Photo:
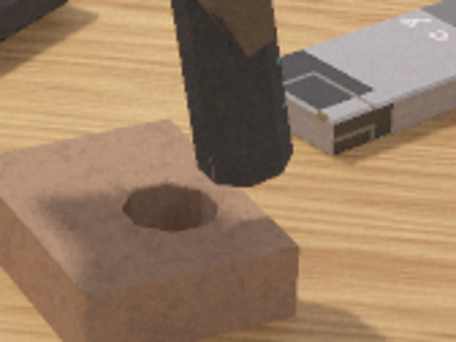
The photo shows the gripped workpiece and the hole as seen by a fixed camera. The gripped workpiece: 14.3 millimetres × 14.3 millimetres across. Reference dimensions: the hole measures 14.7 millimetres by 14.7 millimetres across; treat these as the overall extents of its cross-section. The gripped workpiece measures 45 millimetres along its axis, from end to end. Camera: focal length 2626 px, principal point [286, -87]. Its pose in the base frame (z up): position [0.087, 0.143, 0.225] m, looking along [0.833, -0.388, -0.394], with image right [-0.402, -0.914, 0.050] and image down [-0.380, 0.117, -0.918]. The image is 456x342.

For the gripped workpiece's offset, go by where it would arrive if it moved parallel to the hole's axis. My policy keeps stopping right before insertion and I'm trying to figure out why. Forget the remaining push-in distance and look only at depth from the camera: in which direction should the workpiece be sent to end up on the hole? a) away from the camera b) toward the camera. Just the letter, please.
a
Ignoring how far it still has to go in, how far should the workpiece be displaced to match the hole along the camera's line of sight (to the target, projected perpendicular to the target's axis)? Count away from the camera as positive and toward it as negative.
+4.7 mm
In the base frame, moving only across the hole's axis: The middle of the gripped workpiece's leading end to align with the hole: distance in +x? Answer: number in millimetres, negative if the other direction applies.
9.0
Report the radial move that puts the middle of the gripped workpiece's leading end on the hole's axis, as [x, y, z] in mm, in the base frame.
[9.0, 9.0, 0.0]
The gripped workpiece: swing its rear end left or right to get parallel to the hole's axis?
right
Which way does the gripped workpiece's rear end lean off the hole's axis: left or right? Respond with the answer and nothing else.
left
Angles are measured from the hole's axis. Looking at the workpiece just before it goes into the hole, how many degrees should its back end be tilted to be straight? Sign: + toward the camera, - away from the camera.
-4.8°
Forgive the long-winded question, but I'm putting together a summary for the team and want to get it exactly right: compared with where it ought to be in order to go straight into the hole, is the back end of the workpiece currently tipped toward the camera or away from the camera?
Toward
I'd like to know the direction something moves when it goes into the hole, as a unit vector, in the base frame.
[0.00, 0.00, -1.00]
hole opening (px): [170, 206]
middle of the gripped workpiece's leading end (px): [246, 164]
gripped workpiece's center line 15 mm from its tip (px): [234, 84]
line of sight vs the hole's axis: 60.3°
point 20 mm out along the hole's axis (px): [174, 96]
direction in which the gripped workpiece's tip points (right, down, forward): [0.12, 0.88, 0.47]
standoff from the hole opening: 10.9 mm
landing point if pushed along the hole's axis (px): [243, 223]
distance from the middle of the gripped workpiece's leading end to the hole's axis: 12.7 mm
